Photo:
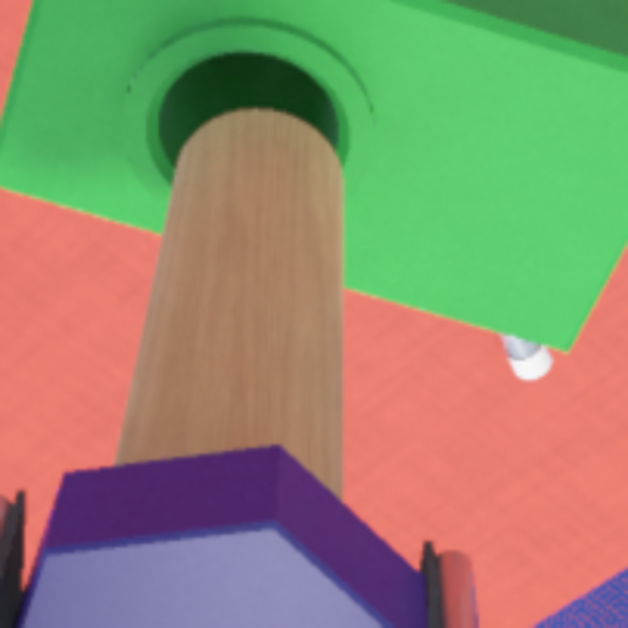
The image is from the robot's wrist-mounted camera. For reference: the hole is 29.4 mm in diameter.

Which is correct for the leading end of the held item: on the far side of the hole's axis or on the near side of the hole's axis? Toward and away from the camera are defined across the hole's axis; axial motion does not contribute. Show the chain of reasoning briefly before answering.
Tip at (259, 176), hole at (247, 136)
Gap along the axis ≈ 5.7 mm
Pushed straight in, it lands at (261, 154)
Its miss has a component of 17.1 px to the far side
Scale that way ≈ 5.16 px/mm
Offset = 17.1 / 5.16 = 3.3 mm
So: Far side
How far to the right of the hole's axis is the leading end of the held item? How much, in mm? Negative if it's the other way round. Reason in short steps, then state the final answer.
Tip at (259, 176), hole at (247, 136)
Gap along the axis ≈ 5.7 mm
Pushed straight in, it lands at (261, 154)
Its miss has a component of 16.6 px right
Scale that way ≈ 6.23 px/mm
Offset = 16.6 / 6.23 = 2.7 mm
So: 2.7
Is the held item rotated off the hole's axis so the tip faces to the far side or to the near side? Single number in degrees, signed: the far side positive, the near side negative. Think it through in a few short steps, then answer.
If it were straight, the held item would be seen about 37° from end-on
It's seen about 33° from end-on
Its rear end leans 37 - 33 = 4° to the near side, so its tip points to the far side
So: 4
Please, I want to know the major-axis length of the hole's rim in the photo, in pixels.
183 px
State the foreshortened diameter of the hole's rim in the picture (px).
152 px
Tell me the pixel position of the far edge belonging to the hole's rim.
(239, 209)
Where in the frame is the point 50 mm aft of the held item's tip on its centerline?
(236, 400)
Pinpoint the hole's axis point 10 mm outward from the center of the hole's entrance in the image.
(242, 173)
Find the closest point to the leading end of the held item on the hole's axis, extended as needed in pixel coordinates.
(244, 157)
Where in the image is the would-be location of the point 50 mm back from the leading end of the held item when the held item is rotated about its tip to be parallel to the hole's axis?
(235, 421)
